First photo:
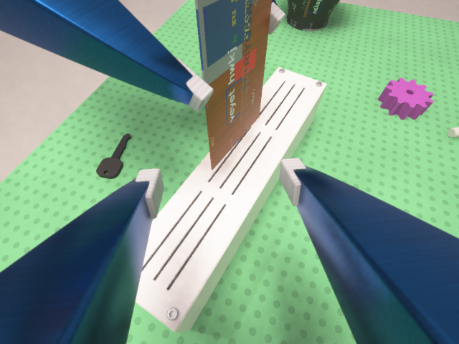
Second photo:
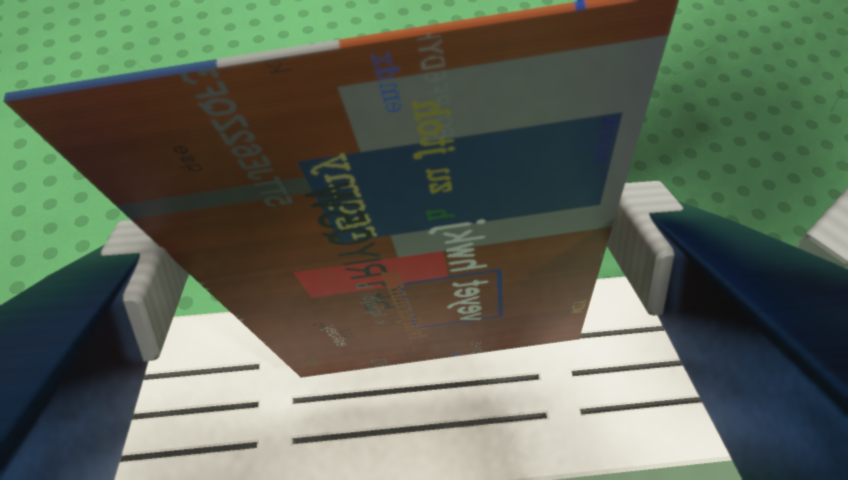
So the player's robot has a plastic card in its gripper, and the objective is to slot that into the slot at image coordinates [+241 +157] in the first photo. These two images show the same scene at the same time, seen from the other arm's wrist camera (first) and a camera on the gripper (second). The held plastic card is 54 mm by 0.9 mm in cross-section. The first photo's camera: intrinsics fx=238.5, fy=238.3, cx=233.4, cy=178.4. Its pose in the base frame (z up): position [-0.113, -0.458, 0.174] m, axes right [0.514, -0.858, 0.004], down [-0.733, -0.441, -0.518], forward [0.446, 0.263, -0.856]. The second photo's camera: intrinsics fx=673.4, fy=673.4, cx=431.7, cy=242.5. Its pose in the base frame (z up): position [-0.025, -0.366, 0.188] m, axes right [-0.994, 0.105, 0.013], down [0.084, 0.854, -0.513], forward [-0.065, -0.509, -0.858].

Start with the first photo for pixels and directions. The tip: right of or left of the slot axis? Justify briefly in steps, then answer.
Tip at (237, 140), slot at (241, 157)
Gap along the axis ≈ 20.7 mm
Pushed straight in, it lands at (237, 161)
Its miss has a component of 4.5 px left
Scale that way ≈ 1.5 px/mm
Offset = 4.5 / 1.5 = 3.0 mm
Answer: left

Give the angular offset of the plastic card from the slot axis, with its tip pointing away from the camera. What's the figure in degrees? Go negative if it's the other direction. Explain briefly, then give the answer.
If it were straight, the plastic card would be seen about 40° from end-on
It's seen about 49° from end-on
Its back end leans 49 - 40 = 9° farther from the camera, so its tip points closer to the camera
Answer: -9

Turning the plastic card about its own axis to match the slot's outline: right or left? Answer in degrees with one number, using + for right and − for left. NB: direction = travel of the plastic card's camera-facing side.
0

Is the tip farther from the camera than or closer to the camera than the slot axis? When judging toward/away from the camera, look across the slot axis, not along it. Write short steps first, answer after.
The first photo: tip at (237, 140), slot at (241, 157)
The second photo: tip at (438, 357), slot at (417, 388)
Let g be the gap along the axis, d the offset away from the first photo's camera, and s the offset to the right in the first photo
s ≈ -3.0 mm
In the first photo it looks 9.8 mm out along the axis: 0.59 g + 0.81 d + 0.01 s = 9.8
In the second photo it looks 5.8 mm out along the axis: 0.32 g - 0.51 d + 0.8 s = 5.8
Solving: g = 20.8 mm, d = -3.0 mm
Answer: closer
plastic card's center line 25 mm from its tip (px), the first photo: (238, 103)
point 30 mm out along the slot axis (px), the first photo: (243, 125)
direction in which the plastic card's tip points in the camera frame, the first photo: [-0.01, 0.63, 0.77]
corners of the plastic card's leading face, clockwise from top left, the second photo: (308, 372), (571, 336), (571, 340), (308, 377)
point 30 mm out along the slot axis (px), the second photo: (416, 333)
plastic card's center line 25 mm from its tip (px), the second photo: (423, 312)
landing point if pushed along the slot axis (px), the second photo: (436, 391)

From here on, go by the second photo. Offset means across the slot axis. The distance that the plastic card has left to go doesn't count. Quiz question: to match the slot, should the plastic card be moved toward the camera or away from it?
Away from it

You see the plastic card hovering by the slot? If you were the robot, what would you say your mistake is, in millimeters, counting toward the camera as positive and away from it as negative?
+0.7 mm

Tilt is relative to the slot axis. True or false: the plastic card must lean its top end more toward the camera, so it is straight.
False

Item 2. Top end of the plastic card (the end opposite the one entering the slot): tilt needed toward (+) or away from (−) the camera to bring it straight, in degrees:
-5°
